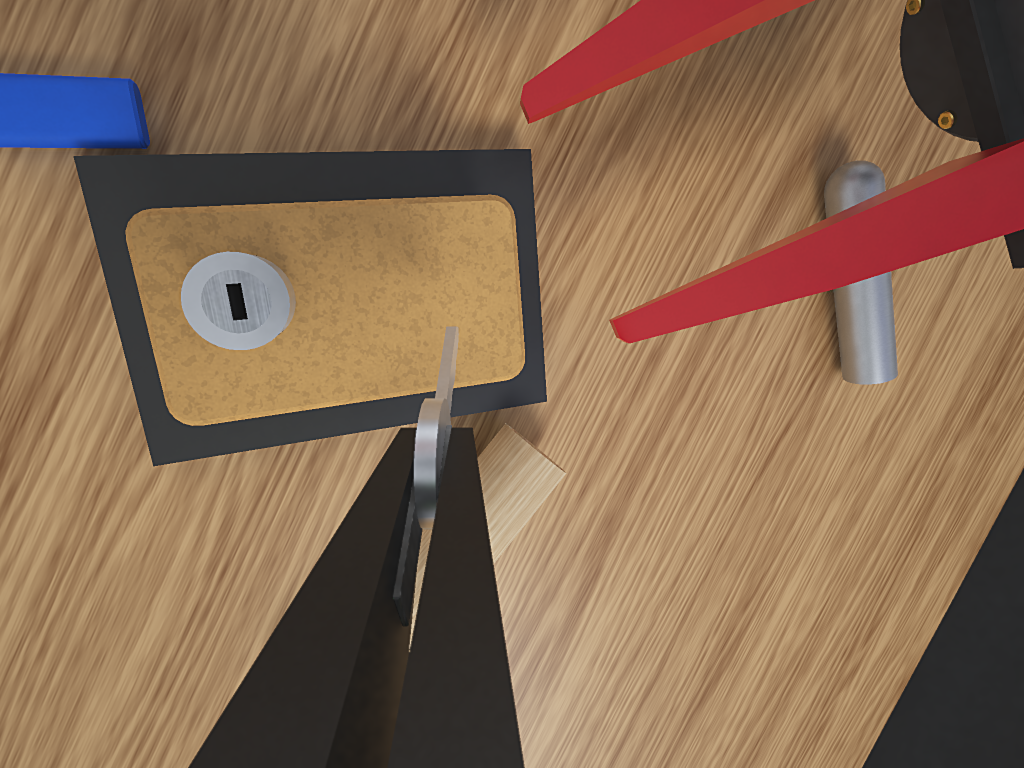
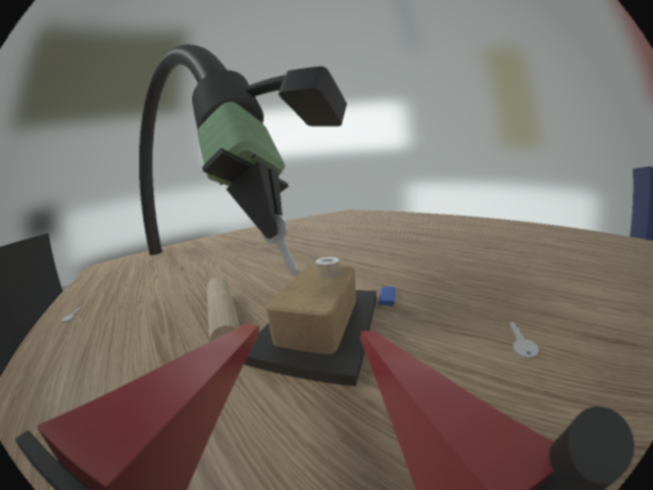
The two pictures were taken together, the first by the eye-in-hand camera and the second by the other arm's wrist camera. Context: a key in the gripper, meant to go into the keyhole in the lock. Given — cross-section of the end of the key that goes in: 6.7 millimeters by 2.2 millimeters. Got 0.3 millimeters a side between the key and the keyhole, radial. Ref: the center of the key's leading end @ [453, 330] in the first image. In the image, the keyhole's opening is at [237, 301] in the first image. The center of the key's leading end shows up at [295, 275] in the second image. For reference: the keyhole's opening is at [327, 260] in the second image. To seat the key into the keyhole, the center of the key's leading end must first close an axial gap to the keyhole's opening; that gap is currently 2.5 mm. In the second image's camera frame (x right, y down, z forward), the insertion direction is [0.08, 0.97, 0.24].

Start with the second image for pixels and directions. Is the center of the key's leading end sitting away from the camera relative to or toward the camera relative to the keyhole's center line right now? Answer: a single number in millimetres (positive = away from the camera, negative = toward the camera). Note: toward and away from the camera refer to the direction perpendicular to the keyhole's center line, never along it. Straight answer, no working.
-36.2

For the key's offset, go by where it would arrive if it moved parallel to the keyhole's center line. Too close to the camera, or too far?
Too close.

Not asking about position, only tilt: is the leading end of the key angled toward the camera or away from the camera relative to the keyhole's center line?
Toward

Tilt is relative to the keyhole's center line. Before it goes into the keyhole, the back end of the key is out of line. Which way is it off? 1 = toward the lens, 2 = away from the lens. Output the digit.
2

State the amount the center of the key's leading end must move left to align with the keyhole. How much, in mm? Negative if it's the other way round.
-25.3

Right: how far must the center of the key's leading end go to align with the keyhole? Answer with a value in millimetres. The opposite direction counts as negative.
+25.3

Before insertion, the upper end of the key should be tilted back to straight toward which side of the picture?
Right

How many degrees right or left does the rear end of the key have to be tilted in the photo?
20° right.

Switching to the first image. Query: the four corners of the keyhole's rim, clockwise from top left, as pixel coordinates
[225, 284], [240, 283], [248, 319], [233, 320]

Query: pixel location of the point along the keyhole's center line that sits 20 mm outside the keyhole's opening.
[211, 307]

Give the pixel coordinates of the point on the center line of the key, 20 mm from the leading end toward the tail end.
[445, 391]

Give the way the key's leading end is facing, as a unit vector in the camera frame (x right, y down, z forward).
[0.00, -0.67, 0.74]

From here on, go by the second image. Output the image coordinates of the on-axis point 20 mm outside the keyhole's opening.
[325, 237]

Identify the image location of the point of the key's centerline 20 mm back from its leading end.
[283, 250]

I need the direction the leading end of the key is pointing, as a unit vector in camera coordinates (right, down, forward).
[0.44, 0.87, -0.22]

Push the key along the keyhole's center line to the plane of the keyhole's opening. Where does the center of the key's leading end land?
[295, 279]

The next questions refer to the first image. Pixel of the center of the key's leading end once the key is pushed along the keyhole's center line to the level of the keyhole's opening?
[451, 329]

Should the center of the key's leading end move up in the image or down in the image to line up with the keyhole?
Up

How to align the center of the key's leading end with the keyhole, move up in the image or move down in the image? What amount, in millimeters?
6.9 mm up
